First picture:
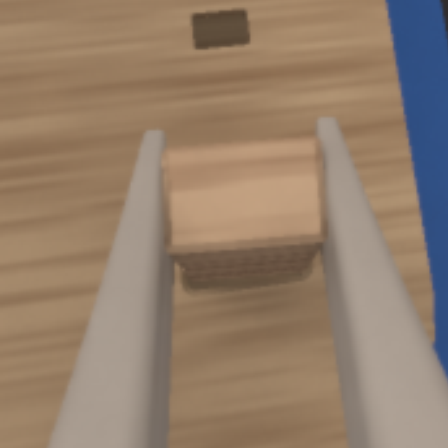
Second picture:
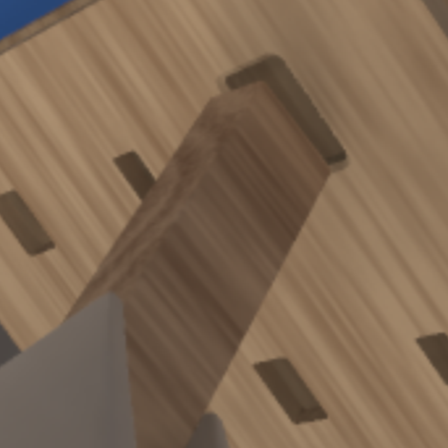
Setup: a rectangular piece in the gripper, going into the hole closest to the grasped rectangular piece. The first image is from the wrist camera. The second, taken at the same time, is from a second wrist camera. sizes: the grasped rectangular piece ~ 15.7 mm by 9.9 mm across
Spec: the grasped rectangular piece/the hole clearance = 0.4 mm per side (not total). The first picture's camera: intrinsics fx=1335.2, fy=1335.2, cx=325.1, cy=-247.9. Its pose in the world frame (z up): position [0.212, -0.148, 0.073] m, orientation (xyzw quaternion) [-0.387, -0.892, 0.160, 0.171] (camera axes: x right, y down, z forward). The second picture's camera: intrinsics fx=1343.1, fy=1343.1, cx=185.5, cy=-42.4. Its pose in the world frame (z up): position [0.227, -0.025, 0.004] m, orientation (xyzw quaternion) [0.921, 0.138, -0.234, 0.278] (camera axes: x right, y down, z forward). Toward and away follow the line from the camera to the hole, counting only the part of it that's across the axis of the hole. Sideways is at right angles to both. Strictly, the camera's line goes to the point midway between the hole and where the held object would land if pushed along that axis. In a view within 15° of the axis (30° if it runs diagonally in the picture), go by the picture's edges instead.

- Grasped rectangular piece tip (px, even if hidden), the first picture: (246, 238)
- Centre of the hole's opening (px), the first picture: (244, 240)
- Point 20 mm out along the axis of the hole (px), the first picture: (264, 226)
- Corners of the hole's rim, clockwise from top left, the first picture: (180, 208), (298, 192), (308, 273), (188, 291)
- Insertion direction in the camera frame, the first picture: [-0.18, 0.42, 0.89]
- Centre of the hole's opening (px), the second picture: (282, 121)
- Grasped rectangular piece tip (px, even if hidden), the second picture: (272, 131)
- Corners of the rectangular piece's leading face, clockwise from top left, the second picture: (217, 98), (264, 81), (328, 165), (279, 178)
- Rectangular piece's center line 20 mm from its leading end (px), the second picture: (207, 241)
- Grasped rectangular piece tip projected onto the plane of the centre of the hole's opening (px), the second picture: (281, 121)
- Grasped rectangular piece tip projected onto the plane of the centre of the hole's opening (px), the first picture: (244, 239)
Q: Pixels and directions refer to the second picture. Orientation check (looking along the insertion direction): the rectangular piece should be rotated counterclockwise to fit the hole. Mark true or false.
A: True
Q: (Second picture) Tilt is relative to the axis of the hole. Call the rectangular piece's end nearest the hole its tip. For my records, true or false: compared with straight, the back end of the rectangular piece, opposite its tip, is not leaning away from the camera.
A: False
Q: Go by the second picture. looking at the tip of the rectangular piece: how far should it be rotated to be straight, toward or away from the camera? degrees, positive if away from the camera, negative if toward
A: +3°
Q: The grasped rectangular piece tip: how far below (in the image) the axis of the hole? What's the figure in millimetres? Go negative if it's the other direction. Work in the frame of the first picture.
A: -0.1
